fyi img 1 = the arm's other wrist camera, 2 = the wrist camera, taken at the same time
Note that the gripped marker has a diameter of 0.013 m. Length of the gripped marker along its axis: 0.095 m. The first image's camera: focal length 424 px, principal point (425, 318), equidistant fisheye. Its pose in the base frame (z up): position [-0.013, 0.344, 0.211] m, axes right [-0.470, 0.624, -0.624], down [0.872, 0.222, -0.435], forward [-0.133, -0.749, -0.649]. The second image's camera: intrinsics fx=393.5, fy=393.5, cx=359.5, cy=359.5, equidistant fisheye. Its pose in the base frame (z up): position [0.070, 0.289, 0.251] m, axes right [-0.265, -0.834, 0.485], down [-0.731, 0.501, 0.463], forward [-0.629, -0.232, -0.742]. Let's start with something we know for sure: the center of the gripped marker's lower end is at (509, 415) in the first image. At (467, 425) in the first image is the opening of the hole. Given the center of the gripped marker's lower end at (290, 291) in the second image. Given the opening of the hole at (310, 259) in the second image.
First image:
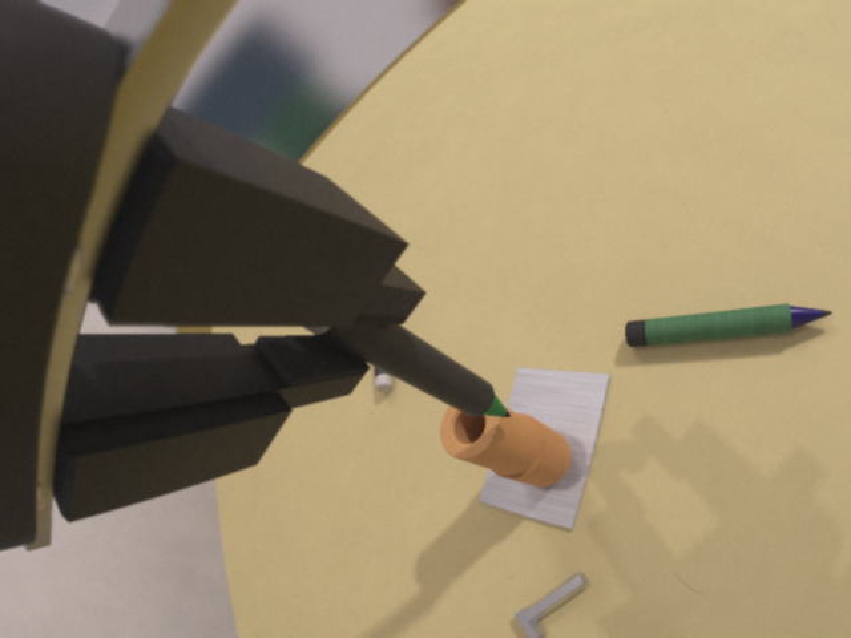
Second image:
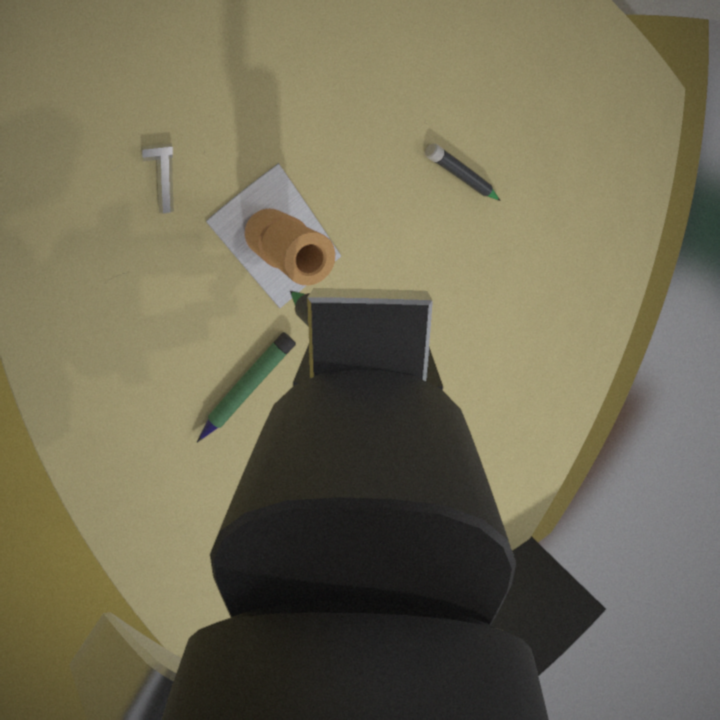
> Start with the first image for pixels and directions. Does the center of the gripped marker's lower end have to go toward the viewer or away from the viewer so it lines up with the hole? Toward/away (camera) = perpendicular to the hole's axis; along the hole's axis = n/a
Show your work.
The first image: leading end at (509, 415), hole at (467, 425)
The second image: leading end at (290, 291), hole at (310, 259)
Let g be the gap along the axis, d the offset away from the first image's camera, and s the offset downward in the first image
s ≈ -10.3 mm
In the first image it looks -12.7 mm out along the axis: 0.61 g + 0.79 d + 0.04 s = -12.7
In the second image it looks 18.7 mm across the axis (down is positive): -0.85 d - 0.52 s = 18.7
Solving: g = 0.2 mm, d = -15.7 mm
=> away
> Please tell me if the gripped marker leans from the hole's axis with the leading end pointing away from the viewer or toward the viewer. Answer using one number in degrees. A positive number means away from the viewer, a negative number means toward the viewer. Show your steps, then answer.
Leading end at (509, 415)
50 mm back along its center line: (423, 367)
If it were straight, that would be at (425, 369)
The difference has a component of 2.4 px away from the viewer
At about 2.42 px/mm, that's 2.4 / 2.42 = 1.0 mm
Its rear end leans asin(1.0 / 50) = 1° that way, so its leading end points toward the viewer
=> -1
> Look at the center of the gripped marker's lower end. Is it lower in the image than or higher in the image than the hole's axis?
higher
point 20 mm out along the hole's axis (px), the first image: (437, 411)
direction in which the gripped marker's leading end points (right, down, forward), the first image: [0.63, 0.45, 0.63]
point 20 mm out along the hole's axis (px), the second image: (327, 270)
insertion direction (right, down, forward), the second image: [-0.48, -0.46, 0.74]
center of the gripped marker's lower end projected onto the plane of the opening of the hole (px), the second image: (290, 291)
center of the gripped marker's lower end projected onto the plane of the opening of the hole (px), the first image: (509, 416)
